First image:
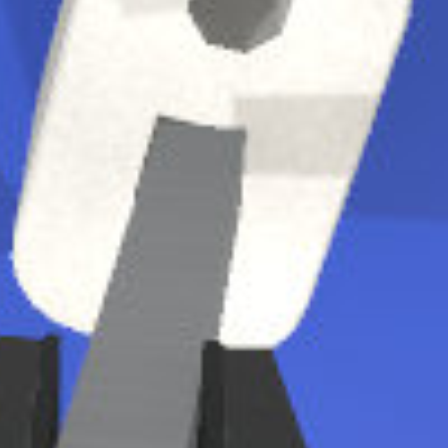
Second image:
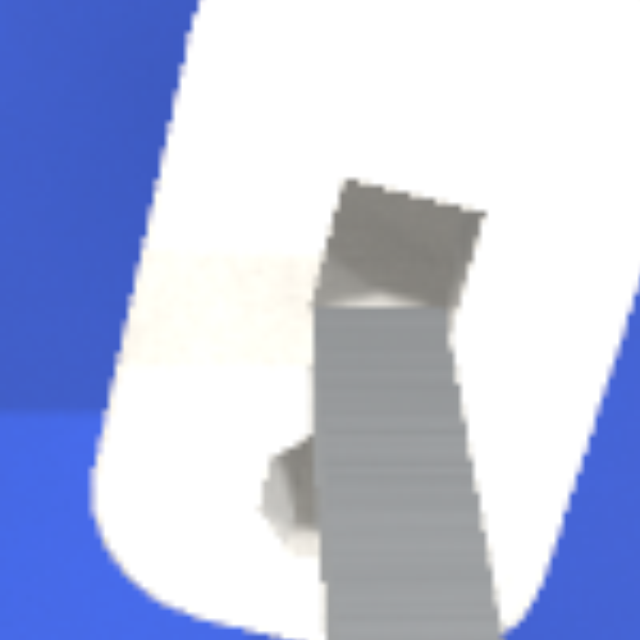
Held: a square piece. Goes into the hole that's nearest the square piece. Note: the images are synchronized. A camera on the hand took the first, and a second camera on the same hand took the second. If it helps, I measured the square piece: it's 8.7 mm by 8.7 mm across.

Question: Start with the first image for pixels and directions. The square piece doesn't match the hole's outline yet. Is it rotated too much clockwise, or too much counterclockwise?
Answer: It's rotated too much counterclockwise.

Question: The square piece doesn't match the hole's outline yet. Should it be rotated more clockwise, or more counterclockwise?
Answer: It should be rotated more clockwise.

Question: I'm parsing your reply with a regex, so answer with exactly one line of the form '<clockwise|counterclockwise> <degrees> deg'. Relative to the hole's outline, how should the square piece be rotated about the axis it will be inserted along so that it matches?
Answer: clockwise 13 deg

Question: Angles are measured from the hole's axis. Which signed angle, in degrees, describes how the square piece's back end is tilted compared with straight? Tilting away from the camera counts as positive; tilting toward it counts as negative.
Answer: -2°

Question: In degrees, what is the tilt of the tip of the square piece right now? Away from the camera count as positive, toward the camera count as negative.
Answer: +2°

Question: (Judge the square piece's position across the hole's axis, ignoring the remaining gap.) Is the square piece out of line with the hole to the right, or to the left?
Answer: right

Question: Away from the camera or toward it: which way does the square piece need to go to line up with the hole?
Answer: away

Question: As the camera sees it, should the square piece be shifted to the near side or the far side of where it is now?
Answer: the far side

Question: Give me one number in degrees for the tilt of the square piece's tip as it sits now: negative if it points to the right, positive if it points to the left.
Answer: -6°

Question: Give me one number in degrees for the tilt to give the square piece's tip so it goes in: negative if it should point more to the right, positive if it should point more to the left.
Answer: +6°
